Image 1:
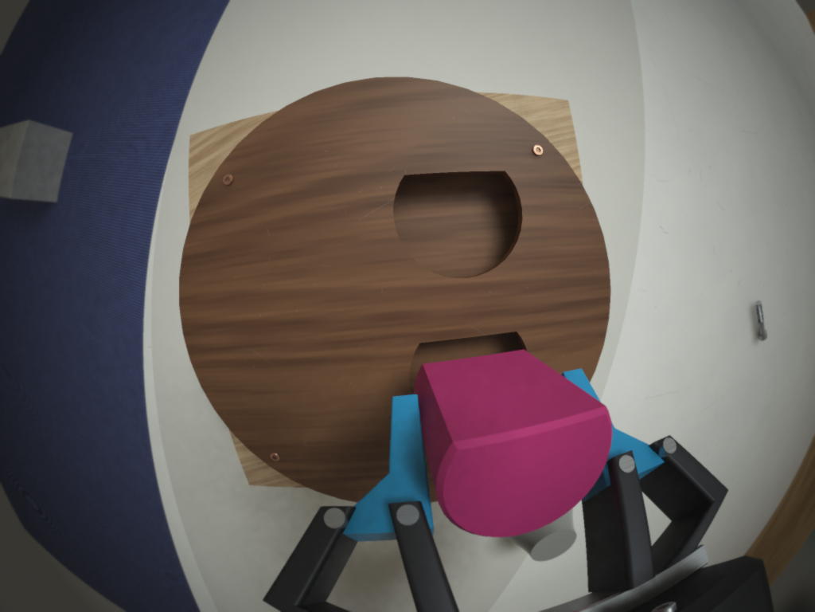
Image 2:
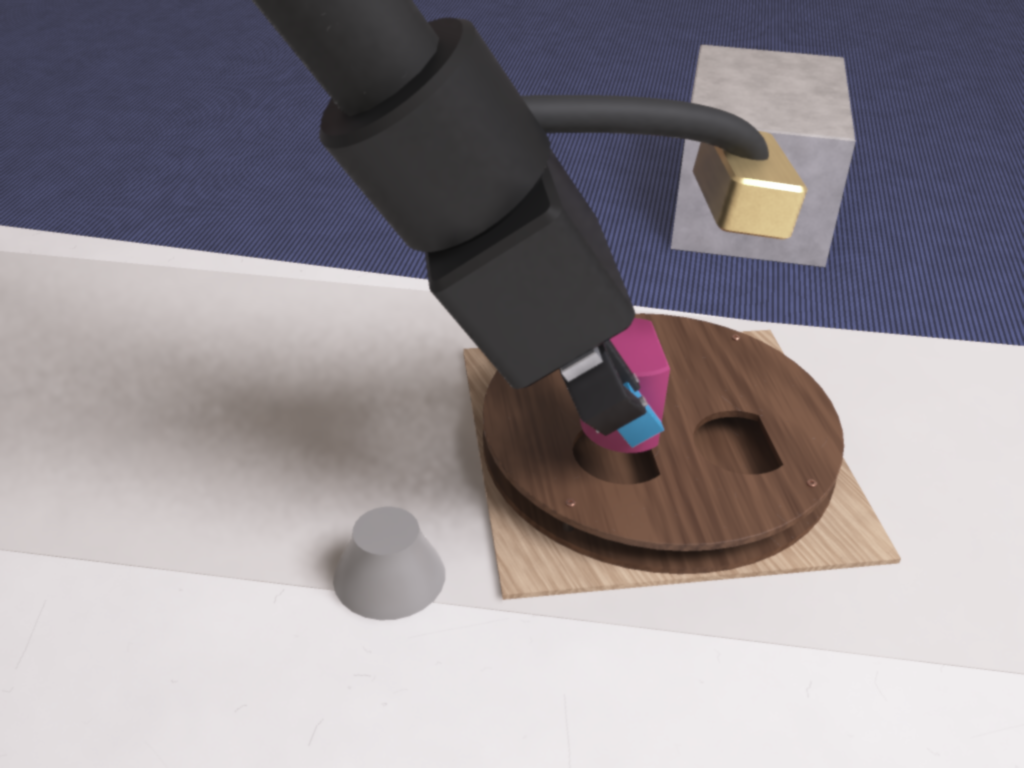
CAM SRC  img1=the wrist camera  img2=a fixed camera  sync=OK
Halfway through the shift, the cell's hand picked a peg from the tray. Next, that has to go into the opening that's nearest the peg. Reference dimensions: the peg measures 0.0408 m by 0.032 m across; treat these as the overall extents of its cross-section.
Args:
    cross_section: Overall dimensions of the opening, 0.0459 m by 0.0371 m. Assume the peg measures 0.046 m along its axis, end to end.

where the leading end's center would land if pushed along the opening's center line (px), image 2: (621, 447)
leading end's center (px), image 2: (624, 424)
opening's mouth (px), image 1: (471, 374)
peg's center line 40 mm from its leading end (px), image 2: (633, 355)
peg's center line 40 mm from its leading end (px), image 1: (523, 458)

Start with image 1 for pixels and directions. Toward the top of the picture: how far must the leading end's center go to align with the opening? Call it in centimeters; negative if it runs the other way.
0.0

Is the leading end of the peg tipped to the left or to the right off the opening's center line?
left
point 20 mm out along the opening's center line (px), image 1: (486, 396)

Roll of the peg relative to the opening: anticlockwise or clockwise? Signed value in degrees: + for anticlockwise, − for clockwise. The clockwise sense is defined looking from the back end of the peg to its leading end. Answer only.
0
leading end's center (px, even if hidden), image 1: (475, 389)
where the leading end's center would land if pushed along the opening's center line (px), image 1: (465, 373)
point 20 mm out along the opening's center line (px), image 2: (625, 417)
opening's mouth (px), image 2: (621, 450)
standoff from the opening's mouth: 1.4 cm

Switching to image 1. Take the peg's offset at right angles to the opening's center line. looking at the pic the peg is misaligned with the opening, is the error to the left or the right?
to the left

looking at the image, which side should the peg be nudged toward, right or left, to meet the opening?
right

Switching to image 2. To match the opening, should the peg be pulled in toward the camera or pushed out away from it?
Pulled in
